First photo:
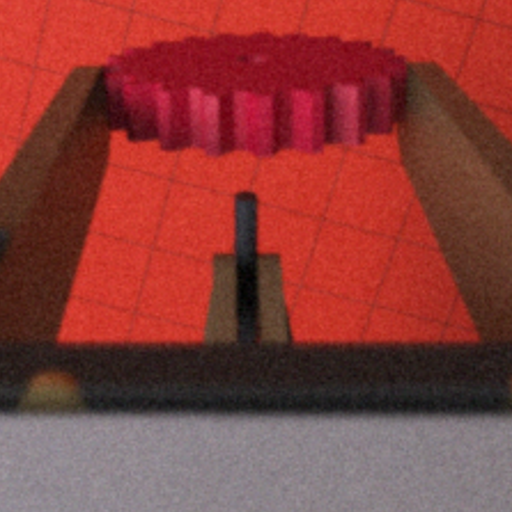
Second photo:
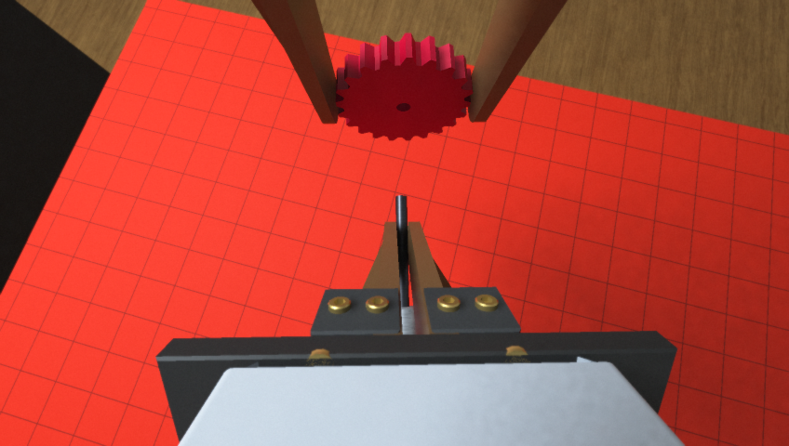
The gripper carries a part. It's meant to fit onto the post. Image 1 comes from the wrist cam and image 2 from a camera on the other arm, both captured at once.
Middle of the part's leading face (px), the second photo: (403, 107)
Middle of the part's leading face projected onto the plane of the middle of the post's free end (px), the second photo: (405, 180)
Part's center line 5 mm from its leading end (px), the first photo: (252, 82)
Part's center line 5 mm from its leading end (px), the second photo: (403, 95)
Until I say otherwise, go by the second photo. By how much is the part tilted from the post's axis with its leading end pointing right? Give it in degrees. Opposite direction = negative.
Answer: +1
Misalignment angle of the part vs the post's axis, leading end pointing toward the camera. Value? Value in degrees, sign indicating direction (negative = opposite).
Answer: +6
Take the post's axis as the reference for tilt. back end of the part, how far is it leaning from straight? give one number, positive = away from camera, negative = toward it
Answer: +6°
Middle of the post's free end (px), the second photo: (401, 196)
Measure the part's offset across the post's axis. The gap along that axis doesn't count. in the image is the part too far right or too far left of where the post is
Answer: too far right
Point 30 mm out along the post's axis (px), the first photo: (245, 61)
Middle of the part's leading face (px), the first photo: (253, 110)
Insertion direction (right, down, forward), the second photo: [0.01, 0.99, -0.16]
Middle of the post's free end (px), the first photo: (246, 196)
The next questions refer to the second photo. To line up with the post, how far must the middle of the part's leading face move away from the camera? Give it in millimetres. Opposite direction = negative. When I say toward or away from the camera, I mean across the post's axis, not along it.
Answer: +24.0
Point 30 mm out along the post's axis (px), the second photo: (400, 131)
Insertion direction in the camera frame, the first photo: [0.02, 0.95, 0.32]
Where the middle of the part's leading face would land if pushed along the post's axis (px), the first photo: (253, 255)
